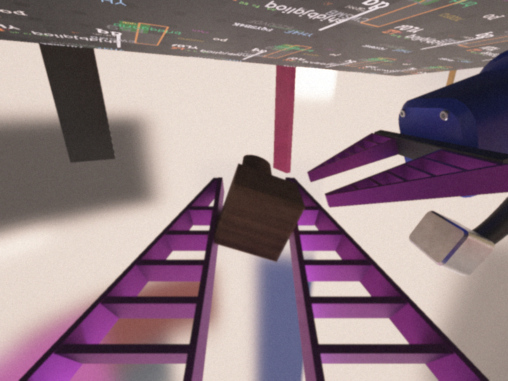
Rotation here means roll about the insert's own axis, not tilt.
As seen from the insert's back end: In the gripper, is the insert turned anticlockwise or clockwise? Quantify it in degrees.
20 deg clockwise
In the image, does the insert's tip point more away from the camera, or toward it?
Away
